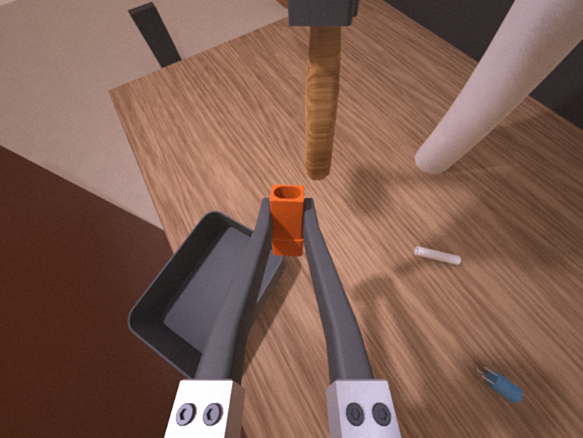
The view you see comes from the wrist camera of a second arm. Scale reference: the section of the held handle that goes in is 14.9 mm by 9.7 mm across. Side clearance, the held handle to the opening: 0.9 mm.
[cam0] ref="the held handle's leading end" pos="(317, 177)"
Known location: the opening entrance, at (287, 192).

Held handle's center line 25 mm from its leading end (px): (319, 141)
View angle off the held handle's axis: 49°
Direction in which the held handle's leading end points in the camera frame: [0.05, 0.63, 0.78]
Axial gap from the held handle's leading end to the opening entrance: 3.3 mm
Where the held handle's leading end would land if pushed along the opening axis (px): (317, 181)
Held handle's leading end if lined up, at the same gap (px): (287, 188)
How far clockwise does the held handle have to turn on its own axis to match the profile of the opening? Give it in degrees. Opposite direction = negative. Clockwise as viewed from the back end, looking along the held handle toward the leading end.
4
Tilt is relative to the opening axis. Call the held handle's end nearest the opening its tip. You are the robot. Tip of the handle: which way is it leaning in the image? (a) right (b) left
a
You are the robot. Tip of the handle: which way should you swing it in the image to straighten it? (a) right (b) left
b
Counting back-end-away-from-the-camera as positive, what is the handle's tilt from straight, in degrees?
-5 degrees
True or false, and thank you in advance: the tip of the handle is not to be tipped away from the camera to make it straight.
True
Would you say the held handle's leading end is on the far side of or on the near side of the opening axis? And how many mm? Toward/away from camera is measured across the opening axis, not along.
Far side, 11.9 mm
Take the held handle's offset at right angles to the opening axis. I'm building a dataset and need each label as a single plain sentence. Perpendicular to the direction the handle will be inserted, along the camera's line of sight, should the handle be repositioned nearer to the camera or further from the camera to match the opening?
It should be repositioned nearer to the camera.
